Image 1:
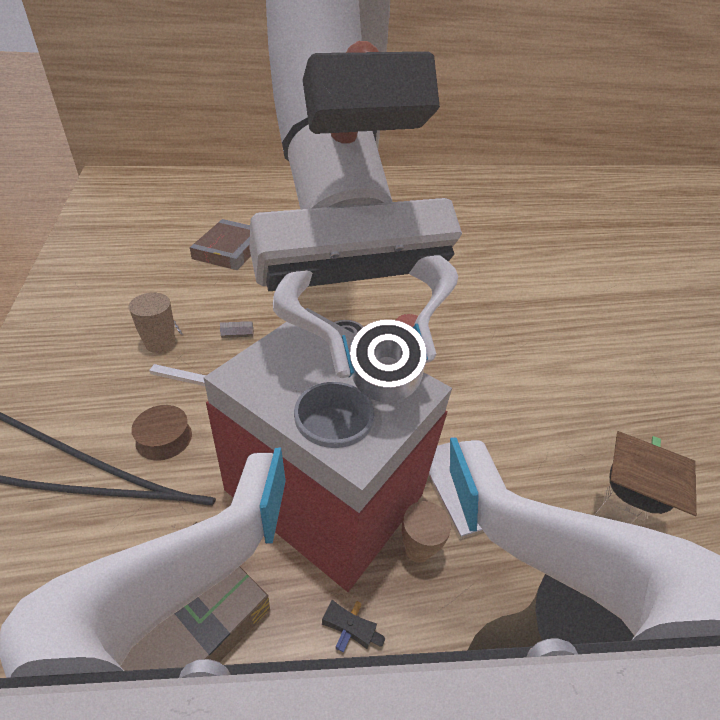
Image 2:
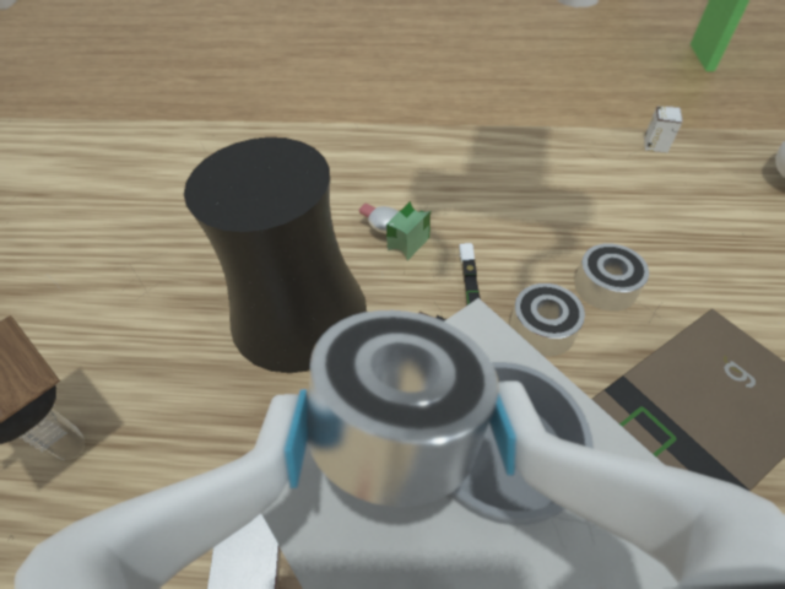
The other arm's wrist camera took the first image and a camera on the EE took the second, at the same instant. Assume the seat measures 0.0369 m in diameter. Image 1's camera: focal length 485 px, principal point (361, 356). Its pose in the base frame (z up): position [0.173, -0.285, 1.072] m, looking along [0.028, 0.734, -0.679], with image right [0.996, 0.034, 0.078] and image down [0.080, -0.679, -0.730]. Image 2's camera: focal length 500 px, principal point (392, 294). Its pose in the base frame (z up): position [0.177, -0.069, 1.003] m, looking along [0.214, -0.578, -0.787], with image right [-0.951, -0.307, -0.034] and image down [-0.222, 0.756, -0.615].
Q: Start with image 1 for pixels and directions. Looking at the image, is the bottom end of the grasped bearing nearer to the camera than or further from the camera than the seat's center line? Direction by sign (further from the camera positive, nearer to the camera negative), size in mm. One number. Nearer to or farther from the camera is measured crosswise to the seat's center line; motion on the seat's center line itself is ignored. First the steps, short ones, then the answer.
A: Image 1: bottom at (386, 368), seat at (334, 410)
Image 2: bottom at (392, 428), seat at (508, 432)
Let g be the gap along the axis, d the offset away from image 1's camera, and s the offset to the right in image 1
s ≈ 24.1 mm
In image 1 it looks 22.2 mm out along the axis: 0.65 g + 0.76 d - 0.06 s = 22.2
In image 2 it looks -8.8 mm out along the axis: 0.42 g - 0.9 d - 0.1 s = -8.8
Solving: g = 18.2 mm, d = 15.6 mm
Answer: 15.6

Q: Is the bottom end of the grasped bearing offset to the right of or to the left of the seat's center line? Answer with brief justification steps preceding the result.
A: Bottom at (386, 368), seat at (334, 410)
Gap along the axis ≈ 18.0 mm
Pushed straight in, it lands at (383, 393)
Its miss has a component of 46.3 px to the right
Scale that way ≈ 1.92 px/mm
Offset = 46.3 / 1.92 = 24.1 mm
Answer: right

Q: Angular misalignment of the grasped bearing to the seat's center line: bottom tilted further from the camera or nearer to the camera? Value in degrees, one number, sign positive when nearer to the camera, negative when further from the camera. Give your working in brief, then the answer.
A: If it were straight, the grasped bearing would be seen about 46° from end-on
It's seen about 26° from end-on
Its rear end leans 46 - 26 = 20° nearer to the camera, so its bottom points further from the camera
Answer: -20
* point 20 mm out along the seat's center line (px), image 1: (336, 382)
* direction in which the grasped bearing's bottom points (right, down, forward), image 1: [0.01, 0.46, 0.89]
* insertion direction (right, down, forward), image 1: [-0.08, 0.73, 0.68]
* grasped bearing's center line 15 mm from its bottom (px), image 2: (403, 377)
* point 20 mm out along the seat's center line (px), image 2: (522, 395)
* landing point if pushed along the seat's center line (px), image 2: (395, 458)

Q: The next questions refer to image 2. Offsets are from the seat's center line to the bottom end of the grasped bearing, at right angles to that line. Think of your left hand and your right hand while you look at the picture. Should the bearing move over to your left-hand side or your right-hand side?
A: It should move over to the right-hand side.

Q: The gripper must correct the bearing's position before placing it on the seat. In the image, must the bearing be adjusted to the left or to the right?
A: To the right
